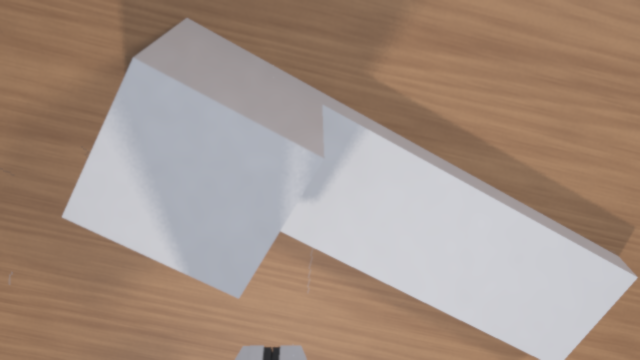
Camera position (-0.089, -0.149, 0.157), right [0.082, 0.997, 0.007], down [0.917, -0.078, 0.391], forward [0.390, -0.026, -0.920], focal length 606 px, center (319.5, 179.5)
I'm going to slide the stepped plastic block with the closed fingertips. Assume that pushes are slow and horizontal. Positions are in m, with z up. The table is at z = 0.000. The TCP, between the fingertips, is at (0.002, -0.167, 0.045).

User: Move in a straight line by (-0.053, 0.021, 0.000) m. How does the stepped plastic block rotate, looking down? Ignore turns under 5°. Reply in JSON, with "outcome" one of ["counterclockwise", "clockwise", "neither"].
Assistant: {"outcome": "neither"}
